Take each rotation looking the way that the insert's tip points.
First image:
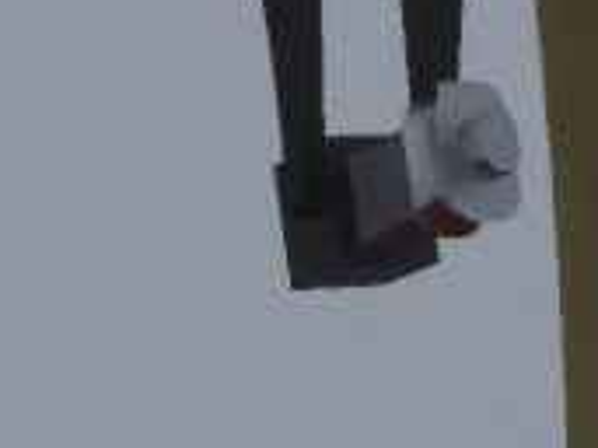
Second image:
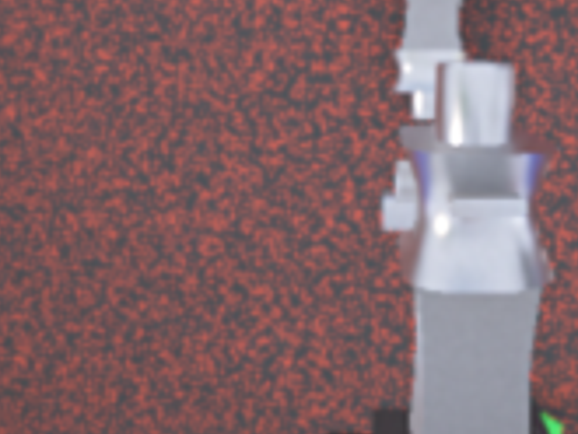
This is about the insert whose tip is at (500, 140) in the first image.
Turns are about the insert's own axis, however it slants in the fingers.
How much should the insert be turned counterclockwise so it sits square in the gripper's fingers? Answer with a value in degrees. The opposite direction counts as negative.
9
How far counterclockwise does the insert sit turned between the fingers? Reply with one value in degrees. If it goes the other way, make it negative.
-9
